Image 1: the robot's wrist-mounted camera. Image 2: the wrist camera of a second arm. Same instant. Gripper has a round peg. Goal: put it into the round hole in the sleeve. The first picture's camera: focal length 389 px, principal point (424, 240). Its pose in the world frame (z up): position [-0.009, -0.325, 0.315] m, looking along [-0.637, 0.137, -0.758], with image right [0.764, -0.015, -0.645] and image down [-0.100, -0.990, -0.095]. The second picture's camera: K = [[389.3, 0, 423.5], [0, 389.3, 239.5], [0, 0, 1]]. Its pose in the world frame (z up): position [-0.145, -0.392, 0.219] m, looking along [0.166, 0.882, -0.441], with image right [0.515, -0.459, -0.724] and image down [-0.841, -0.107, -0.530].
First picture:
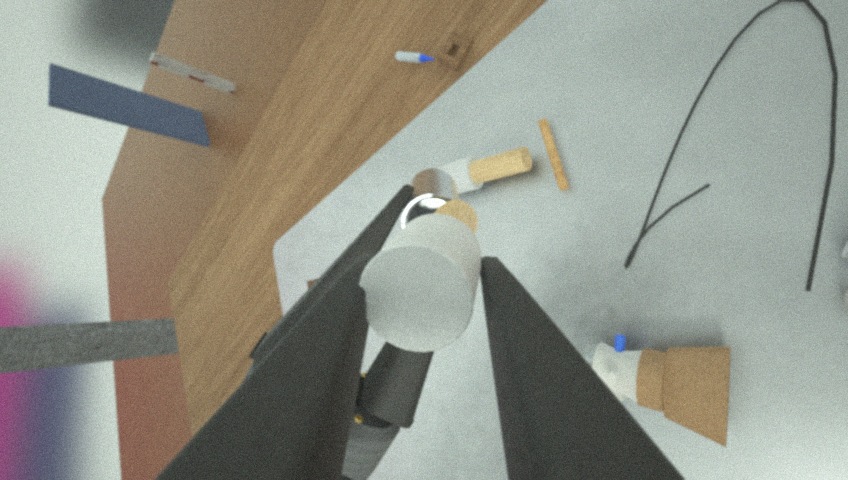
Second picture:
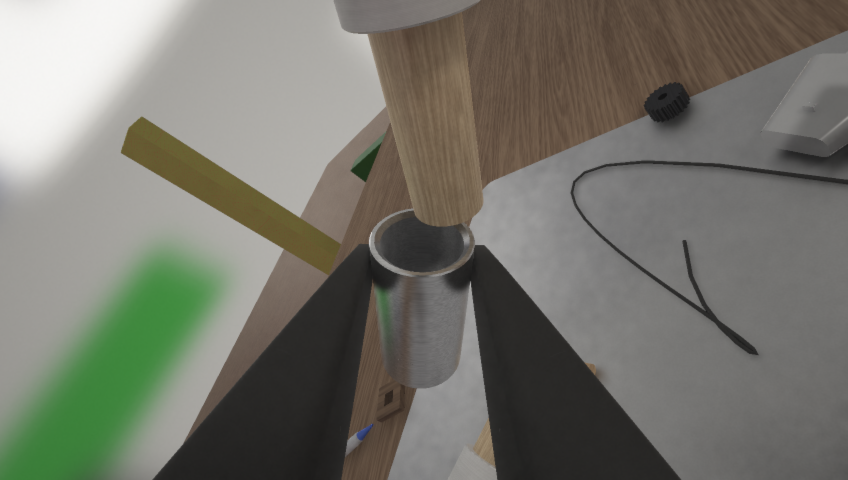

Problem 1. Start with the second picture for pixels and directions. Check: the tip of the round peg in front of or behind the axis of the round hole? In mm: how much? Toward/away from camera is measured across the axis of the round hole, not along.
behind, 9 mm

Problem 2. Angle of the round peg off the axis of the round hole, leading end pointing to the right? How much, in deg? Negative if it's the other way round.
11.7

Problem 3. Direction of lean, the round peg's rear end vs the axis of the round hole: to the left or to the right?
left

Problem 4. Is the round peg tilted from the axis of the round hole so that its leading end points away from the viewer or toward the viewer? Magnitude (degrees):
away, 0.8°
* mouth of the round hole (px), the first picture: (432, 224)
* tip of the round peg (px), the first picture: (455, 221)
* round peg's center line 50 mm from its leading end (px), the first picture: (437, 255)
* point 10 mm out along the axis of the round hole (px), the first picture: (432, 231)
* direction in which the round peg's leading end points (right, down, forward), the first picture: [0.20, -0.28, 0.94]
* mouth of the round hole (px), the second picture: (422, 238)
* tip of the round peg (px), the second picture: (448, 203)
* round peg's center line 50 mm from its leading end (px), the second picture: (412, 15)
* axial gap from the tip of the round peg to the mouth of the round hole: 6 mm
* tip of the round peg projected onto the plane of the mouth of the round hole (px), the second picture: (447, 220)
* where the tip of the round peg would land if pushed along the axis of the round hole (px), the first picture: (455, 217)

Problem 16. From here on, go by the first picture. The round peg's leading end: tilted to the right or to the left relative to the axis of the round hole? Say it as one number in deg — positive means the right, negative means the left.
9.7
